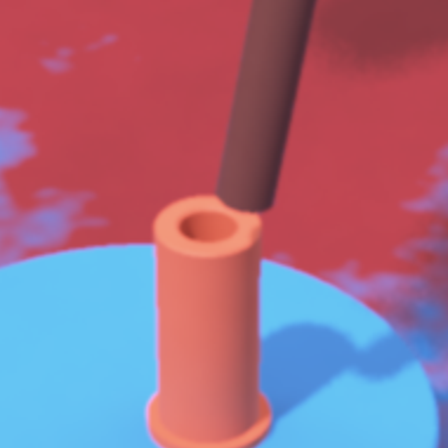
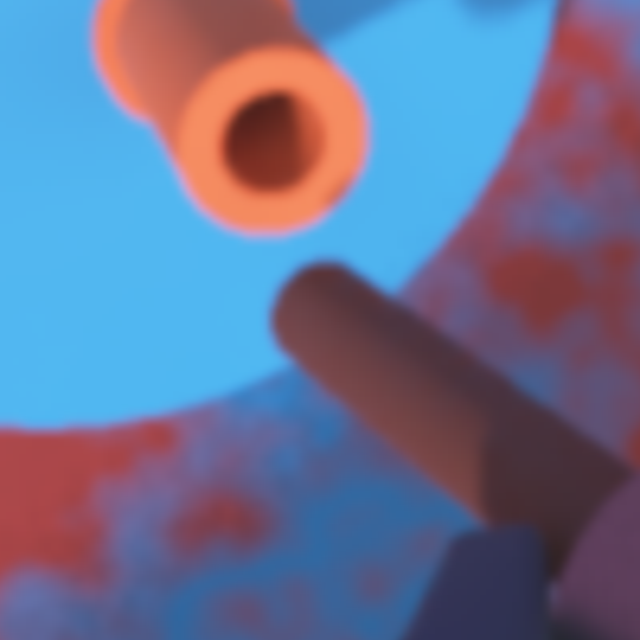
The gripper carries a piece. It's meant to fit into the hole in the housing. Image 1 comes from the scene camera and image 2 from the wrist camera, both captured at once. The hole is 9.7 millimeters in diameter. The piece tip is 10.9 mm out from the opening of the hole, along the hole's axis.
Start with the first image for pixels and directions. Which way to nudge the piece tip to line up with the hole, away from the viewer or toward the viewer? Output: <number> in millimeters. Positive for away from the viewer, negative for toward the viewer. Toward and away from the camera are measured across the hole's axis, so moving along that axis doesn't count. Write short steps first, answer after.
The first image: tip at [243, 201], hole at [208, 224]
The second image: tip at [315, 308], hole at [275, 143]
Let g be the gap along the axis, d the offset away from the first image's camera, and s the offset to the right in the first image
s ≈ 5.7 mm
In the first image it looks 3.6 mm out along the axis: 0.84 g + 0.55 d = 3.6
In the second image it looks -5.5 mm across the axis (right is positive): 0.85 d + 0.53 s = -5.5
Solving: g = 10.8 mm, d = -10.0 mm
Final answer: 10.0
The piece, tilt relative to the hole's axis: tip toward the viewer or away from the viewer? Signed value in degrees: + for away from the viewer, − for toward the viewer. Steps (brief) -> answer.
If it were straight, the piece would be seen about 57° from end-on
It's seen about 63° from end-on
Its tail end leans 63 - 57 = 6° away from the viewer, so its tip points toward the viewer
Final answer: -6
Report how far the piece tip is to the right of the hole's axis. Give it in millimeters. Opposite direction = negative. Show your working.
Tip at [243, 201], hole at [208, 224]
Gap along the axis ≈ 10.9 mm
Pushed straight in, it lands at [243, 259]
Its miss has a component of 35.4 px to the right
Scale that way ≈ 6.22 px/mm
Offset = 35.4 / 6.22 = 5.7 mm
Final answer: 5.7
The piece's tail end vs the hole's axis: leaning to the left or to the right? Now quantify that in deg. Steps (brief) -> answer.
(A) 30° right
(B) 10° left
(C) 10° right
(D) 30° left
Tip at [243, 201]
30 mm back along its center line: [280, 22]
If it were straight, that would be at [245, 27]
The difference has a component of 35.1 px to the right
At about 6.76 px/mm, that's 35.1 / 6.76 = 5.2 mm
Its tail end leans asin(5.2 / 30) = 10° that way, so its tip points to the left
Final answer: C
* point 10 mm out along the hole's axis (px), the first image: [207, 171]
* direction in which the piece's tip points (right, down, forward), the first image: [-0.17, 0.80, 0.58]
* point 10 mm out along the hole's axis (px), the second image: [301, 178]
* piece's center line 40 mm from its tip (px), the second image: [557, 496]
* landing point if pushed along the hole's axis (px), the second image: [287, 264]
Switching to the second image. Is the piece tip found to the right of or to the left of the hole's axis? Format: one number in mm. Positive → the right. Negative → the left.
0.8
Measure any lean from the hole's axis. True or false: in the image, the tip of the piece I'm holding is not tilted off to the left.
False
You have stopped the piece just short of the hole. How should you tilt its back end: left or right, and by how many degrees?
Left, 11°
